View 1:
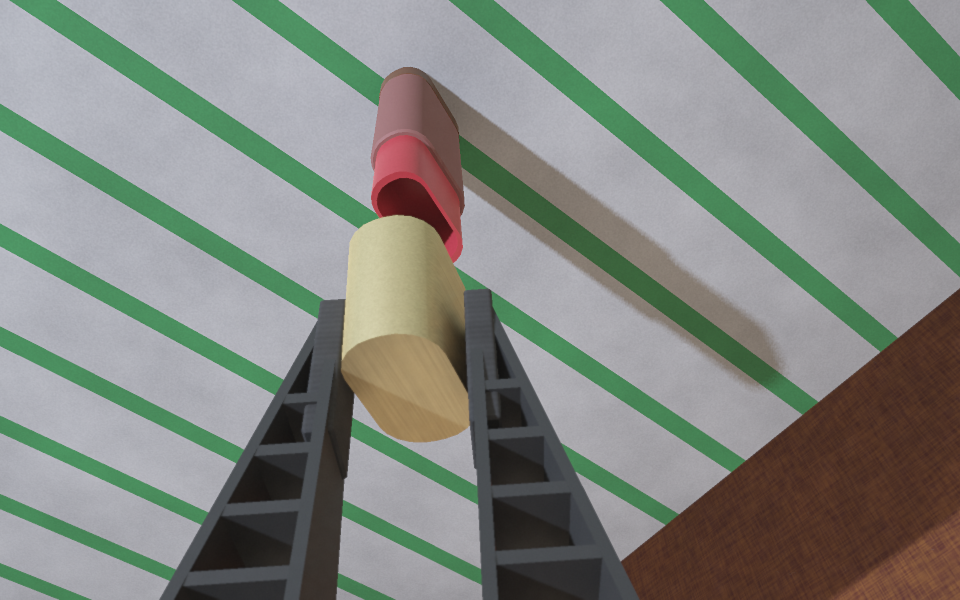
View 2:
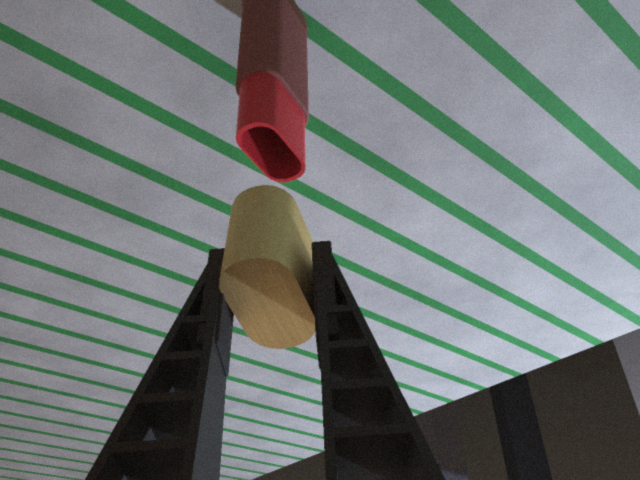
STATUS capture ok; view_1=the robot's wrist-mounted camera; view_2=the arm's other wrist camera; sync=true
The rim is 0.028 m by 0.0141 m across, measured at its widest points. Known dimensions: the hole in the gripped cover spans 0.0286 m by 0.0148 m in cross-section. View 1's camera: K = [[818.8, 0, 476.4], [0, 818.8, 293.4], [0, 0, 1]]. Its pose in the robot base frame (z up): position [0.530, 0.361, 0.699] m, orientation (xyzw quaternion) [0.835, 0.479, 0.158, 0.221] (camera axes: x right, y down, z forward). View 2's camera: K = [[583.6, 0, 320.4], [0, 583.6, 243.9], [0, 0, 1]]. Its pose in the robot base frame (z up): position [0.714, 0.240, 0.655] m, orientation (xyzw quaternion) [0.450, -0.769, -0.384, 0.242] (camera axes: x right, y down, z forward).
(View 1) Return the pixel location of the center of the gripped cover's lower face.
(409, 273)
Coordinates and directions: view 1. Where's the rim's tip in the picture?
(417, 223)
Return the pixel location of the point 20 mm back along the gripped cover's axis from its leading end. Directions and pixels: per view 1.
(410, 347)
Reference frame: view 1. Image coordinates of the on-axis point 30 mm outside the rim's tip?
(416, 287)
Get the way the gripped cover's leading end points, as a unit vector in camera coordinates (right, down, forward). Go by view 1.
[-0.06, -0.72, 0.70]
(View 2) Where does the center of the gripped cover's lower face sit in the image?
(274, 230)
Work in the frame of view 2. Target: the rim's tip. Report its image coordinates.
(271, 154)
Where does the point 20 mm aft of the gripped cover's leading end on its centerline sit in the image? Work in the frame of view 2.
(271, 277)
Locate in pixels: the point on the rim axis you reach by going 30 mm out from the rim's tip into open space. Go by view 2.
(269, 229)
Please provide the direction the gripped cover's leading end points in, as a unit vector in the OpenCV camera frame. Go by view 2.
[-0.02, -0.64, 0.77]
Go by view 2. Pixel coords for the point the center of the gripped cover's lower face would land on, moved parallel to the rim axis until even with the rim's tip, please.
(276, 159)
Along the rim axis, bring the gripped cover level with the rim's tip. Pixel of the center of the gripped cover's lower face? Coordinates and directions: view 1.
(411, 213)
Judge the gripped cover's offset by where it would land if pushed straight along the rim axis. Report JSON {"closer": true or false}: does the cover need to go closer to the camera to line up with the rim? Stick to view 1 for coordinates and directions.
{"closer": false}
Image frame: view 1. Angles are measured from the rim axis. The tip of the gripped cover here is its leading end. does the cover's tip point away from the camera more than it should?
no
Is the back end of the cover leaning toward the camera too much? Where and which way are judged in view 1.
No
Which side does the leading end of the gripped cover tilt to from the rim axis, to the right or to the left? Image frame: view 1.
left
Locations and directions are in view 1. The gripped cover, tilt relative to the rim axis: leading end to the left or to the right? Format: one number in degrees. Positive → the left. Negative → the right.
2
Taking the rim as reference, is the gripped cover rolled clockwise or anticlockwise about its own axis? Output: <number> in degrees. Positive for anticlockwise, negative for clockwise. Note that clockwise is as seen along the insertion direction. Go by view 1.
-11
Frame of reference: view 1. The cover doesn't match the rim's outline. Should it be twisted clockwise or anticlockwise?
anticlockwise
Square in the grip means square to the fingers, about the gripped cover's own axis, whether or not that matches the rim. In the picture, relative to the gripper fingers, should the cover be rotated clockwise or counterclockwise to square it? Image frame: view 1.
It should be rotated clockwise.
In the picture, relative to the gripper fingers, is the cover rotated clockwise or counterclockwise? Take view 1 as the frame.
It's rotated counterclockwise.
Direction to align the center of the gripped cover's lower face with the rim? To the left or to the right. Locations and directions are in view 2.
left
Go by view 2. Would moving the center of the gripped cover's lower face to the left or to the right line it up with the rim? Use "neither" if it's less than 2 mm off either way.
neither
